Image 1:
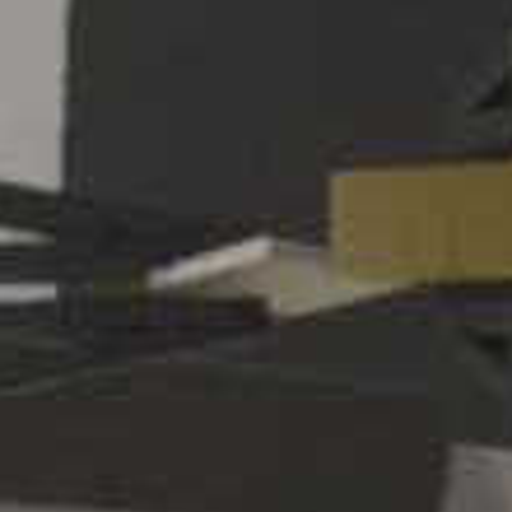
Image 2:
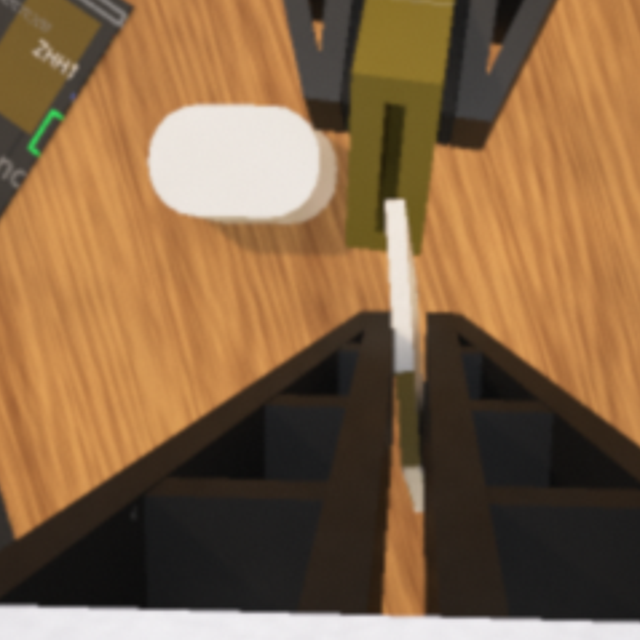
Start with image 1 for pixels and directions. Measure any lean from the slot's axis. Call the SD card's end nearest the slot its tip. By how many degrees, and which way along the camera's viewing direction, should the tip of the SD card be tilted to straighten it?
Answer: 13° away from the camera
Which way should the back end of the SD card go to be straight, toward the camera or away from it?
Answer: Toward the camera, by 13°.
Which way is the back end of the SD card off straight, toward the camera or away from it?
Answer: Away from the camera, by 13°.
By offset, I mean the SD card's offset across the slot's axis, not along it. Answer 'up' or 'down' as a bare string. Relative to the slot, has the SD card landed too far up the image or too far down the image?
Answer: down
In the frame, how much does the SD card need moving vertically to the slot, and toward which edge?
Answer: 2.9 mm, toward the top edge
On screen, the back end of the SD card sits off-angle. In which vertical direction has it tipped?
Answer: Down
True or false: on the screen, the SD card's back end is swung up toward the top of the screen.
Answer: False
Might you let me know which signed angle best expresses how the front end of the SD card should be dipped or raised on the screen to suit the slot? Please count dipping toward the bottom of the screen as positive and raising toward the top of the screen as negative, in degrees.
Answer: +11°
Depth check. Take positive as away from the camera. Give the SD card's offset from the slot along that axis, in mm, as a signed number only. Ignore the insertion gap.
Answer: +1.9
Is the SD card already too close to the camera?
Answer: No
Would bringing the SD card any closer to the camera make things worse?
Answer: No
